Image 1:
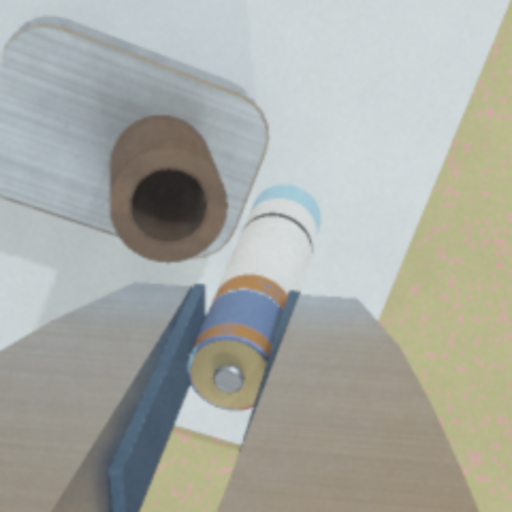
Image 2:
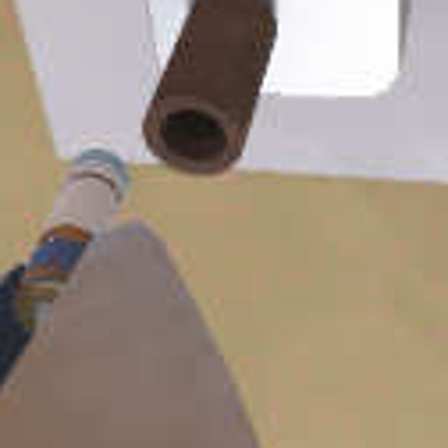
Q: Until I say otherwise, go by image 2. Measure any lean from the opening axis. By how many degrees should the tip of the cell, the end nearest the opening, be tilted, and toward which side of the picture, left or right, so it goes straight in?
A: 2° to the right
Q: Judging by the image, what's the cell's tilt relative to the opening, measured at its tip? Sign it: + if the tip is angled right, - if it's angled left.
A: -2°
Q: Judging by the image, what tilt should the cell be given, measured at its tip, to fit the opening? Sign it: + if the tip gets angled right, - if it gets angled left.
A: 2°
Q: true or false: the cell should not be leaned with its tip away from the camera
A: true
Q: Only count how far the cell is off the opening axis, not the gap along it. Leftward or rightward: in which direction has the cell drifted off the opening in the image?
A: Leftward
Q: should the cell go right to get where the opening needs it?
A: yes
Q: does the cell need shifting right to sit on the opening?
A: yes
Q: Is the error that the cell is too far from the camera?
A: Yes
